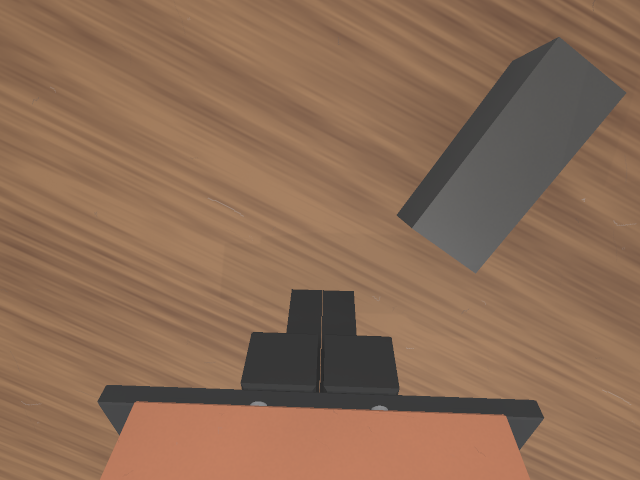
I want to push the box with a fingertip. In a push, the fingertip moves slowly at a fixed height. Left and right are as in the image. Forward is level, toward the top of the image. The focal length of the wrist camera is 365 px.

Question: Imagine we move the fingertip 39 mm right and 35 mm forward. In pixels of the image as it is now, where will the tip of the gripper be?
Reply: (424, 219)

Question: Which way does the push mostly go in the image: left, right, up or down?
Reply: right

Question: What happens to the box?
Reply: It slides along with almost no turn.

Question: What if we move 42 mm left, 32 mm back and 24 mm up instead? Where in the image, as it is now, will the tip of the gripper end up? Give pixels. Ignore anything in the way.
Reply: (205, 412)

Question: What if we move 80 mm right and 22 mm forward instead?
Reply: (527, 250)

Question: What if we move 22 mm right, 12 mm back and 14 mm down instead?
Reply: (372, 317)

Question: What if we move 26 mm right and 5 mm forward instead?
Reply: (387, 291)

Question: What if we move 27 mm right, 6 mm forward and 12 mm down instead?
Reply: (384, 280)
